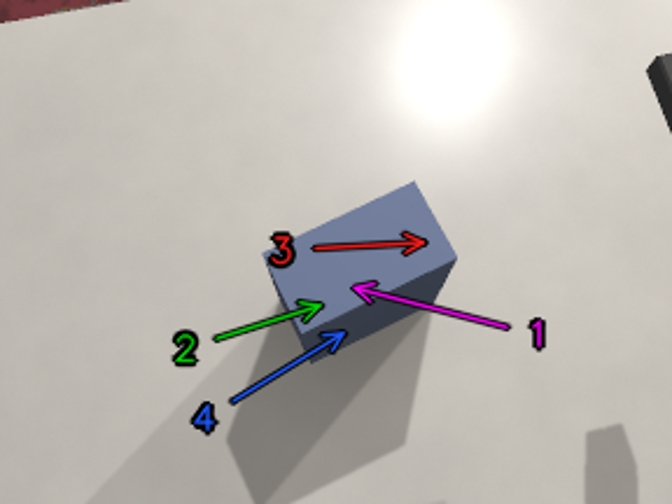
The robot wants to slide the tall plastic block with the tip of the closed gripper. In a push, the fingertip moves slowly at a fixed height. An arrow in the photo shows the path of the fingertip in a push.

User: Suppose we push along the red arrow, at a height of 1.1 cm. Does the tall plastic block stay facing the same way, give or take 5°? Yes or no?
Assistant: No
